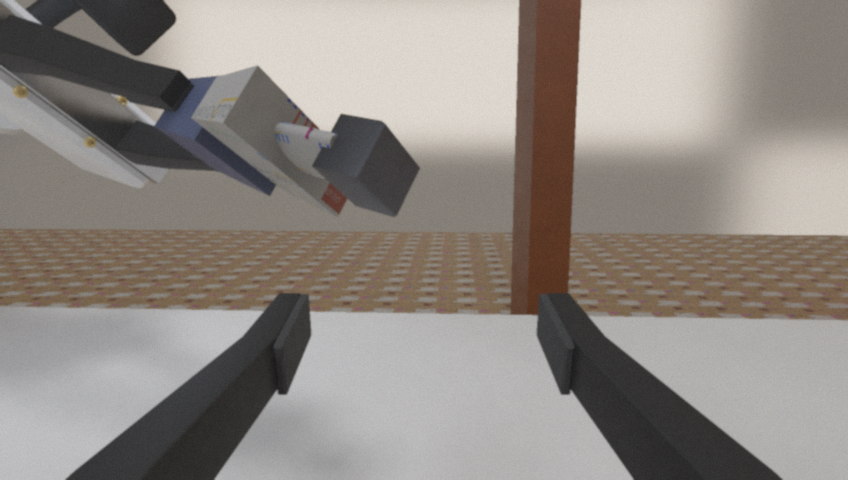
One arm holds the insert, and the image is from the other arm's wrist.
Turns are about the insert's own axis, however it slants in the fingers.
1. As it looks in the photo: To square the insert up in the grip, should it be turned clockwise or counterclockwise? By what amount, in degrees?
clockwise, 4°
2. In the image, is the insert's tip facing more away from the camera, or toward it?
toward
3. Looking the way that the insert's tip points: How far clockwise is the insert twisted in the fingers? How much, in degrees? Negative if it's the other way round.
4
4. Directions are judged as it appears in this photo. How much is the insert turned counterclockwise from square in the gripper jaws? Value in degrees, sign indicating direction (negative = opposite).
4
